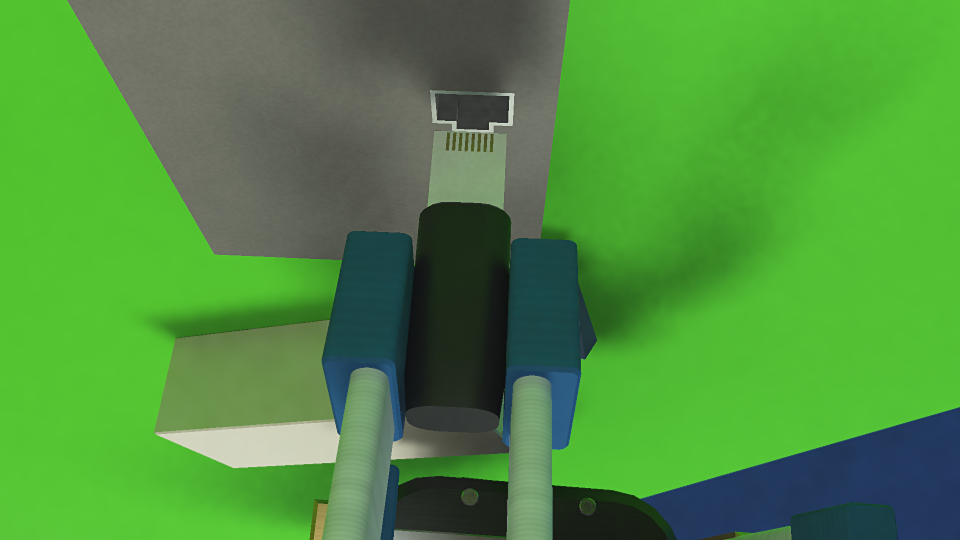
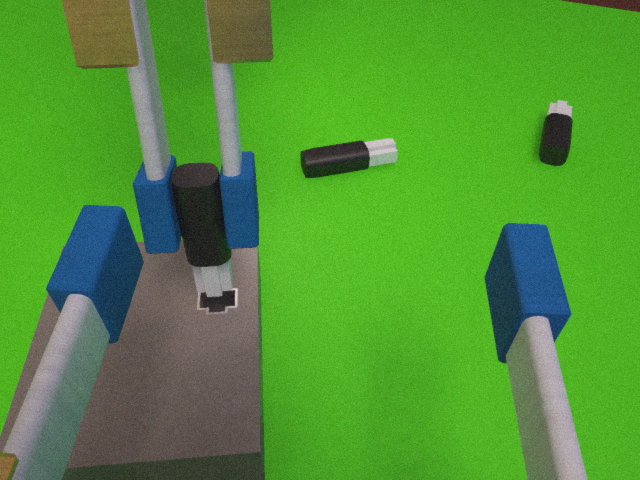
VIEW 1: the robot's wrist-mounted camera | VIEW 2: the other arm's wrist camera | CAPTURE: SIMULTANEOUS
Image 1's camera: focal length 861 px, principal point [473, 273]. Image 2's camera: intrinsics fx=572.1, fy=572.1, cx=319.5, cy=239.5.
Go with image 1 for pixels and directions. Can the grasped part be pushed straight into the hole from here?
Yes. It's lined up and straight, so guide it straight in.
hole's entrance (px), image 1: [472, 108]
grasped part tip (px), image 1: [470, 143]
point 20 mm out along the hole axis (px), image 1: [465, 210]
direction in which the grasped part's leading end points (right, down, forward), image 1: [0.05, -0.89, 0.46]
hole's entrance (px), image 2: [217, 299]
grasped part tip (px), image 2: [215, 284]
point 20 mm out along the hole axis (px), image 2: [210, 259]
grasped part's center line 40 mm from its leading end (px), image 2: [198, 193]
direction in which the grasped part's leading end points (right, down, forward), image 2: [0.00, 0.72, 0.69]
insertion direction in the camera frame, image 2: [0.00, 0.72, 0.70]
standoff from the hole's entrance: 7.3 mm
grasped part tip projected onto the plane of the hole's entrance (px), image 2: [217, 298]
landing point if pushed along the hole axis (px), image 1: [473, 107]
